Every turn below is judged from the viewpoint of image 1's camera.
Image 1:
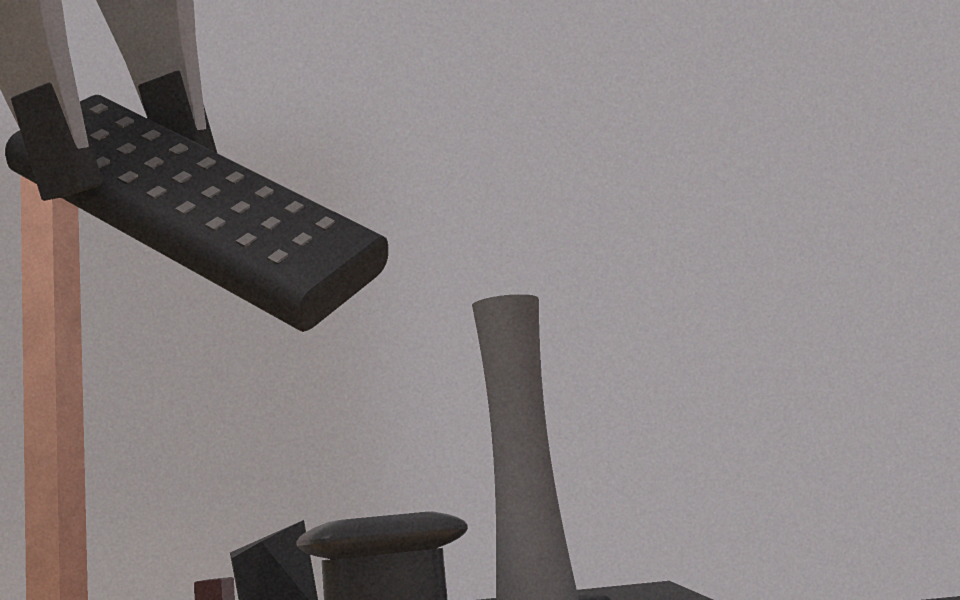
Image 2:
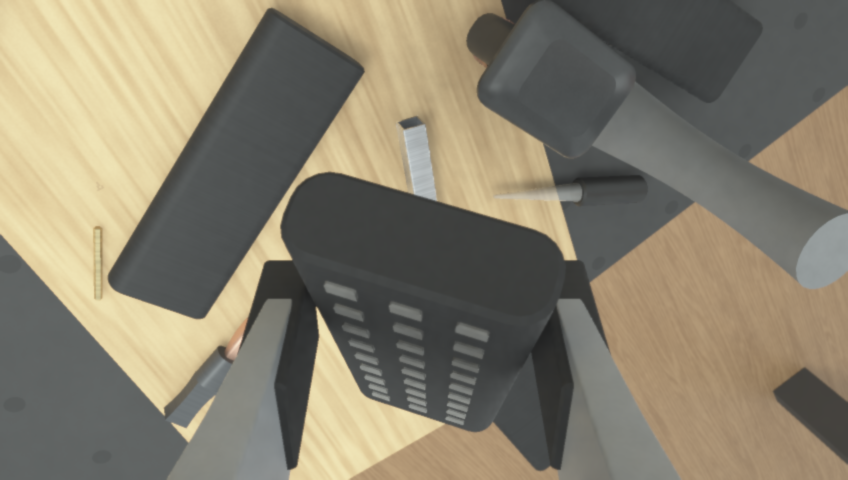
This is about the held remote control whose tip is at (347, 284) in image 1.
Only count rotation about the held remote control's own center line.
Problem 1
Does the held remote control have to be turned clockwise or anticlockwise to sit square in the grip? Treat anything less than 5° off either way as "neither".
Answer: clockwise
